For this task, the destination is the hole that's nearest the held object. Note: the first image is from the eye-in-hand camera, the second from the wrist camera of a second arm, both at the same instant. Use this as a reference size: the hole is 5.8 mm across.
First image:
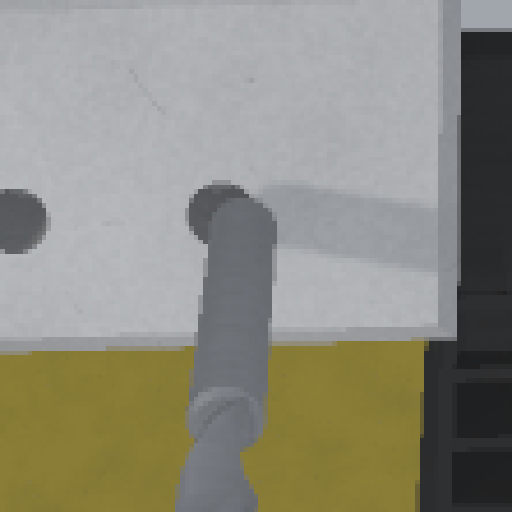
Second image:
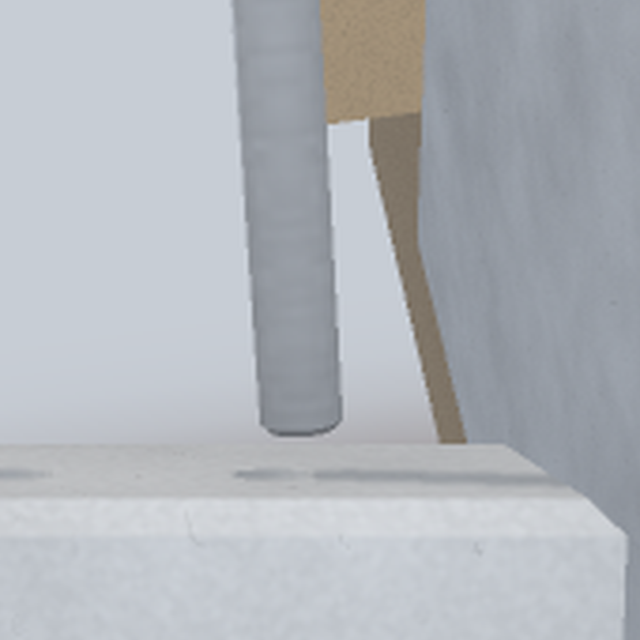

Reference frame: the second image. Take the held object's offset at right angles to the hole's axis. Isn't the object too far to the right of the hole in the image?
Yes
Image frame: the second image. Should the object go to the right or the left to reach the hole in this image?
The left
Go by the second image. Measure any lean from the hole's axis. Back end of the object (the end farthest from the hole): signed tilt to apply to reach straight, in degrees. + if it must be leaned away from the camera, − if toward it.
9°
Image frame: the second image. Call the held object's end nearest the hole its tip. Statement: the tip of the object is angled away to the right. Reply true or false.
true
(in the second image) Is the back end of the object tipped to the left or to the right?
left
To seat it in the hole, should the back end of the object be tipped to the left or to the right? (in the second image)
right
